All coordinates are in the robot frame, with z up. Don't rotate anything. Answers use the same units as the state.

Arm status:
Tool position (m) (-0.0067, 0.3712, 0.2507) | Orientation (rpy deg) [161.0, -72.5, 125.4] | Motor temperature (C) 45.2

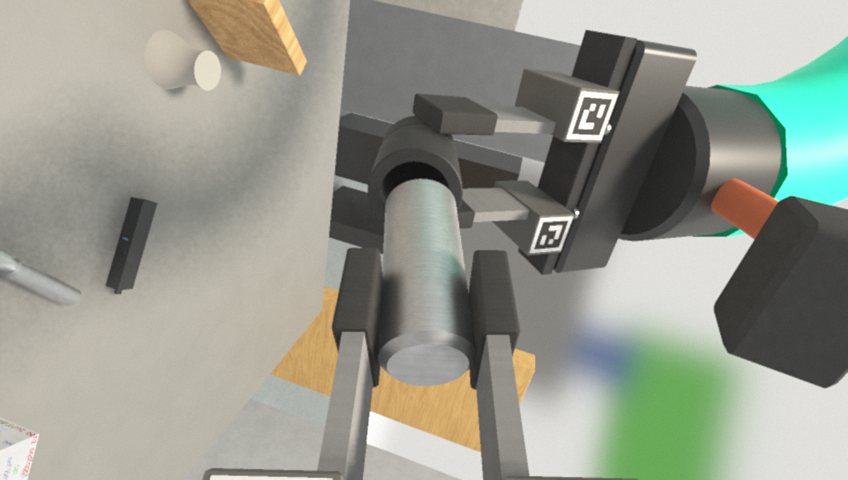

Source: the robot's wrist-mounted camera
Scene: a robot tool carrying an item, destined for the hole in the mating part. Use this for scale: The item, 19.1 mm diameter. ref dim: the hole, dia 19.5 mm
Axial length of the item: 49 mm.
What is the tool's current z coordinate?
0.2507 m
